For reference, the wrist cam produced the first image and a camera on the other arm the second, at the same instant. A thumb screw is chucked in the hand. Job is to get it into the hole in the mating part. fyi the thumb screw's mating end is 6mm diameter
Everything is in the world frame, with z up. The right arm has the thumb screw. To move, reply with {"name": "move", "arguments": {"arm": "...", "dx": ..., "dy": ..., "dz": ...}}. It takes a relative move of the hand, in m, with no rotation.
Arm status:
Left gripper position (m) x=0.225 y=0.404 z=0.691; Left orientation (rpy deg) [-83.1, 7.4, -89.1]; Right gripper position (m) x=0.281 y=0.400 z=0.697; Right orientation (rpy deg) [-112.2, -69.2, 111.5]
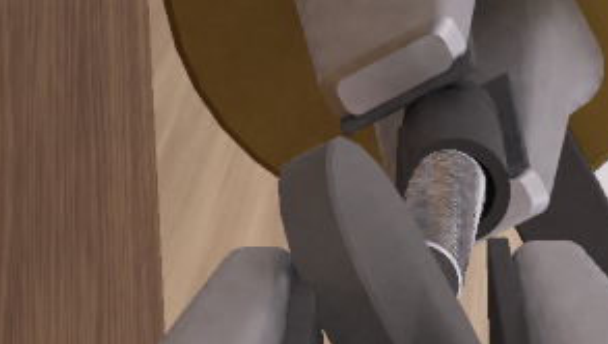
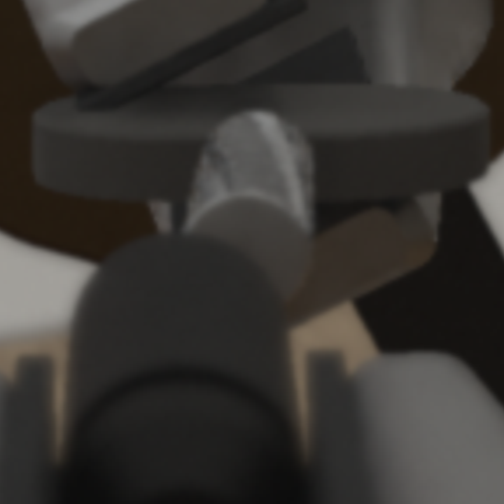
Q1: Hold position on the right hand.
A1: {"name": "move", "arguments": {"arm": "right", "dx": 0.000, "dy": 0.000, "dz": 0.000}}
